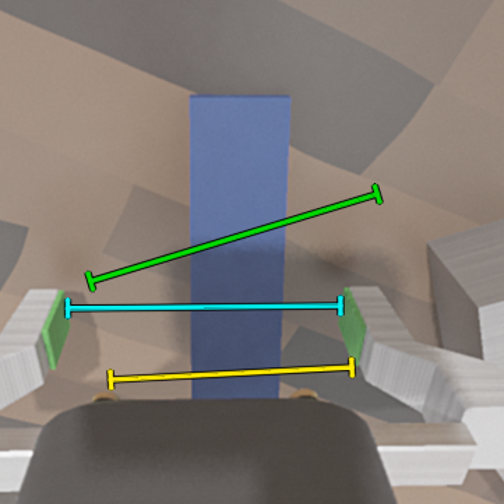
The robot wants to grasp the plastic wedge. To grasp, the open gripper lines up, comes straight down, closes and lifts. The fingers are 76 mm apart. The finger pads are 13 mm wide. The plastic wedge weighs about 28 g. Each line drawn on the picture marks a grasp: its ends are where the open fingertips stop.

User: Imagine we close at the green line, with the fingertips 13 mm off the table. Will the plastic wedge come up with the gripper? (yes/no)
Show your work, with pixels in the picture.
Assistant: Open fingertips: [90, 281] and [377, 194]
Way in: clear.
The fingers overlap it by 4 mm from their tips.
They meet a corner or a slope.
That's too steep for friction to hold.
Answer: no
